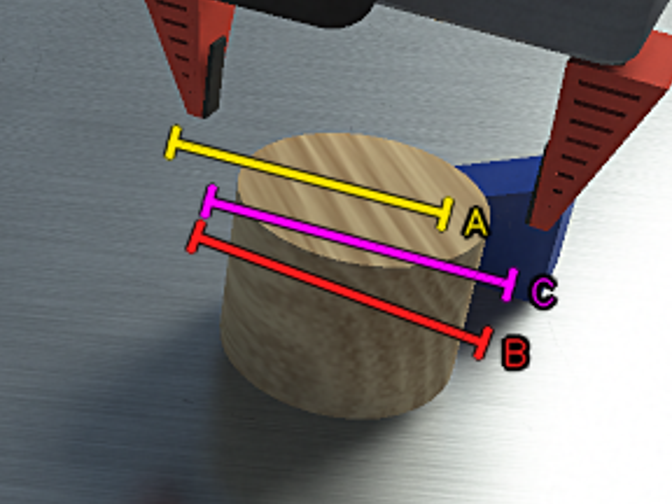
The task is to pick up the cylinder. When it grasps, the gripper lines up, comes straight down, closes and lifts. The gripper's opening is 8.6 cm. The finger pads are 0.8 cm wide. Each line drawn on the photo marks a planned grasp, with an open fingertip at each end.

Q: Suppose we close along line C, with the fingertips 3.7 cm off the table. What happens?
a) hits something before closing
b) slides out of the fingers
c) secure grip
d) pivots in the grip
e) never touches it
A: c
